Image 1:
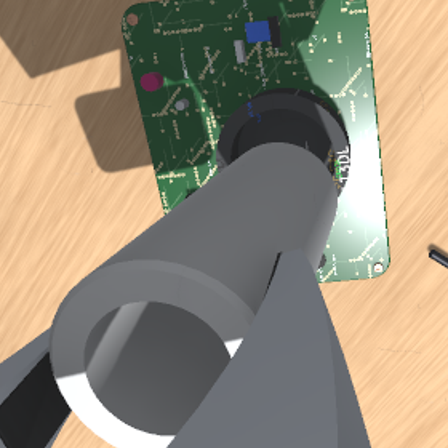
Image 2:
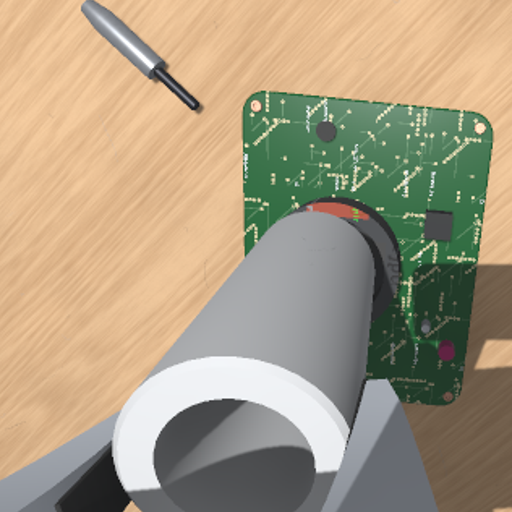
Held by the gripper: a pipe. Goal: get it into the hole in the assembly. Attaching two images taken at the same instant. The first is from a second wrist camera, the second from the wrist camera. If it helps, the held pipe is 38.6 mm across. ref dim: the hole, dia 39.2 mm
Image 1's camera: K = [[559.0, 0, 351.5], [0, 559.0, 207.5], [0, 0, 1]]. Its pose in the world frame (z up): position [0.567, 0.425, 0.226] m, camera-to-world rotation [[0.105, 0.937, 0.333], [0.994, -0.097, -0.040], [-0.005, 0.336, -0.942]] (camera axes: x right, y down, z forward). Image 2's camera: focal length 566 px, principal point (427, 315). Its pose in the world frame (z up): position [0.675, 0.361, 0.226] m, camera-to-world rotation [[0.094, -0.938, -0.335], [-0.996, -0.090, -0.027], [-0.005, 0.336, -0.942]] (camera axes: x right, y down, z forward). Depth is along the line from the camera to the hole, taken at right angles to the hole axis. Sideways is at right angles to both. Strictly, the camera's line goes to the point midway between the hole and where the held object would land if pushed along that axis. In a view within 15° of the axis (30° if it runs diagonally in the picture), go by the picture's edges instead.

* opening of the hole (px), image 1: (283, 161)
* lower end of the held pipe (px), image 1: (280, 199)
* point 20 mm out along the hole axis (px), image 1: (275, 176)
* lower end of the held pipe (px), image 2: (315, 270)
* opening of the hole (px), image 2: (331, 270)
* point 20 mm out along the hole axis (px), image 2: (321, 286)
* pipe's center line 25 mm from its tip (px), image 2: (304, 297)
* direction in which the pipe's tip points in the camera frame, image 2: [-0.06, -0.39, 0.92]
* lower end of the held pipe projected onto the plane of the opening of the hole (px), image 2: (328, 252)
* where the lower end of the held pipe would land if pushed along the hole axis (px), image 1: (289, 177)

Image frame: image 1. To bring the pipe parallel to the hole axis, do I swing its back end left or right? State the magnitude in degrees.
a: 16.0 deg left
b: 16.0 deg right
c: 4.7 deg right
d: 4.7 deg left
c

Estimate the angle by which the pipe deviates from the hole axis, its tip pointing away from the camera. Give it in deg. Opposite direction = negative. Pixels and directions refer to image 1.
0.5

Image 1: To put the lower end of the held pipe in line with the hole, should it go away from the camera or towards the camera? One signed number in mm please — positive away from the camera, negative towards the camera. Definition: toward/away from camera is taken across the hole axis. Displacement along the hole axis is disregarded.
-5.2

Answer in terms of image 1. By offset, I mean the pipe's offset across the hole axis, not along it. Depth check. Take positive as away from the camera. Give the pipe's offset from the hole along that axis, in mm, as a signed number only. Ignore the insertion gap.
+5.2

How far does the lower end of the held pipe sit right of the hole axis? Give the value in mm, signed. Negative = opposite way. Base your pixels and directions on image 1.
4.5

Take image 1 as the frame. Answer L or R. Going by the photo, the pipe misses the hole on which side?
R
